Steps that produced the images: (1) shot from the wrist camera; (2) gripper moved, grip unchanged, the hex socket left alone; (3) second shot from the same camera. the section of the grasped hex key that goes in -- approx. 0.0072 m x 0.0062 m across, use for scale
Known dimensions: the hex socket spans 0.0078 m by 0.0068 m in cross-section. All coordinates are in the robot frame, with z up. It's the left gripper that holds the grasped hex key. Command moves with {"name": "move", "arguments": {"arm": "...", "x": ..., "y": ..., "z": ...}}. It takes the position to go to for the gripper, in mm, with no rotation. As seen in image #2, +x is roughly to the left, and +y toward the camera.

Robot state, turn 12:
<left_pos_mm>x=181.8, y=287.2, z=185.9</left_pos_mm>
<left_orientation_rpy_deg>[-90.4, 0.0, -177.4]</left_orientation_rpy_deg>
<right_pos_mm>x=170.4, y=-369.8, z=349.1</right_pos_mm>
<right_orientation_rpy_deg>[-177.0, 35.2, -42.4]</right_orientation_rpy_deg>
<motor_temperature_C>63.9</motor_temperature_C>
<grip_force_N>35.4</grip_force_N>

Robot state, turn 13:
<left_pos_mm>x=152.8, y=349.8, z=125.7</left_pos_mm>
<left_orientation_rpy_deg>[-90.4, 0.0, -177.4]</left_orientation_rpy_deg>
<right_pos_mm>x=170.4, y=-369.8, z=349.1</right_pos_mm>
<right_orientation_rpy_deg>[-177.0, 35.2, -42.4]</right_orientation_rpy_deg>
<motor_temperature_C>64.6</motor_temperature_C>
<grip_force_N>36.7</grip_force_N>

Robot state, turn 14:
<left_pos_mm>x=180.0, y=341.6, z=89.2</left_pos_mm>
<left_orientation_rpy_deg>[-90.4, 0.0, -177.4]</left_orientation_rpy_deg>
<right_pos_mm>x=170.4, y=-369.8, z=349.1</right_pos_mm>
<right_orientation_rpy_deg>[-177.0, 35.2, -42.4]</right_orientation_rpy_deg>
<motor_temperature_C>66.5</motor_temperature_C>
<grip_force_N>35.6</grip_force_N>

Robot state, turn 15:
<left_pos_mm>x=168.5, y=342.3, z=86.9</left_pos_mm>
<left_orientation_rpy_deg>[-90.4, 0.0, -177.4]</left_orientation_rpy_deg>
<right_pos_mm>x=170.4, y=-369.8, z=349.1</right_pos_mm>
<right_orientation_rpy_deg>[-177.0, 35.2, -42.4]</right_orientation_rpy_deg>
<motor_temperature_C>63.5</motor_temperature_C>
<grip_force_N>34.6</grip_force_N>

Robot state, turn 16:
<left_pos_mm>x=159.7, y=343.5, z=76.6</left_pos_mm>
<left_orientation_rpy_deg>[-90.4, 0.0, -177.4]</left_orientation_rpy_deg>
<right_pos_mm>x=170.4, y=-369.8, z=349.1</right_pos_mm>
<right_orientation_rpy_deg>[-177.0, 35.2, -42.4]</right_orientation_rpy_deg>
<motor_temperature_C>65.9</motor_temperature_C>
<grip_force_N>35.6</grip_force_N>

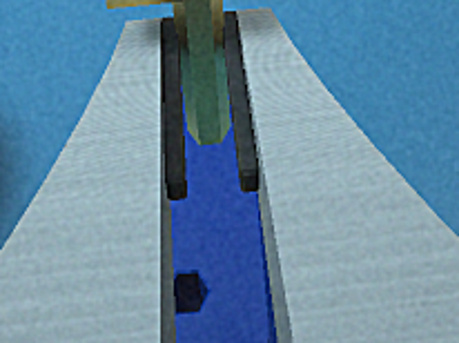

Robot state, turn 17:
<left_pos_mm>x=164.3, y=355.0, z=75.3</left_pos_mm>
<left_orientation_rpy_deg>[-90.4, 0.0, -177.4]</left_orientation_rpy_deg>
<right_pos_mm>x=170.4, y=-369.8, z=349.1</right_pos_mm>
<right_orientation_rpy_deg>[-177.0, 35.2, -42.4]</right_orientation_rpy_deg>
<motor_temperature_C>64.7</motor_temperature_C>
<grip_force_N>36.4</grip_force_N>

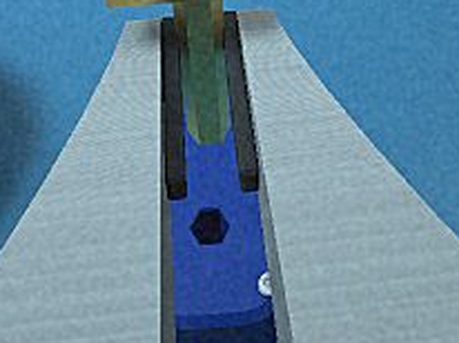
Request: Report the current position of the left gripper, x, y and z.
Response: x=164.3, y=355.0, z=75.3
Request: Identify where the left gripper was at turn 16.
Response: x=159.7, y=343.5, z=76.6
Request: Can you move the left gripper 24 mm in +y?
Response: {"name": "move", "arguments": {"arm": "left", "x": 164.3, "y": 379.0, "z": 75.3}}
